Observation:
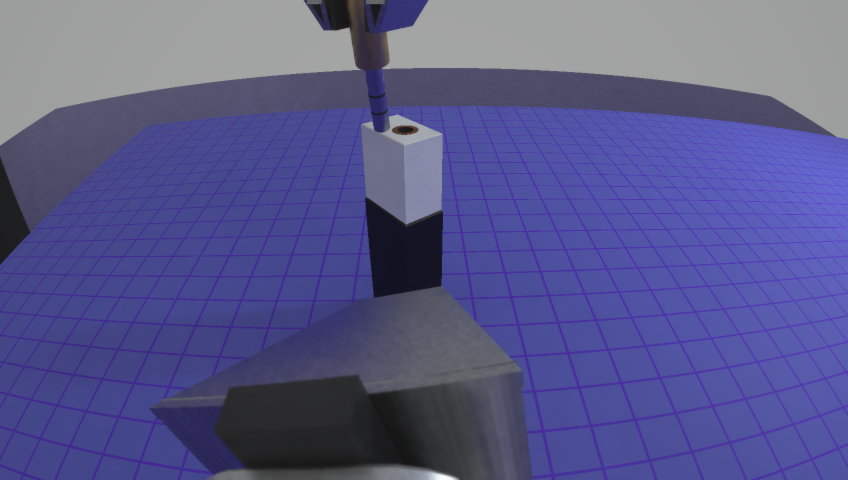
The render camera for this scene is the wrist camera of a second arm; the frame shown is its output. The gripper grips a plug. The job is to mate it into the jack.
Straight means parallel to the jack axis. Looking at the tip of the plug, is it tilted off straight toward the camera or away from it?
Away
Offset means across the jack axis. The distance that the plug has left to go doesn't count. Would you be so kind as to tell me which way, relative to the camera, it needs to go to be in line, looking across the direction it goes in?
Away from the camera
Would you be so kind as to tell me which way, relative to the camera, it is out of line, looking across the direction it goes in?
Toward the camera
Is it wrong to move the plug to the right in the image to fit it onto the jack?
No
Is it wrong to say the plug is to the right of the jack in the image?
Yes
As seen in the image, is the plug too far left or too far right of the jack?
Too far left
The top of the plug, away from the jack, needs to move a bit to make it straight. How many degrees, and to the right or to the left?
4° to the right
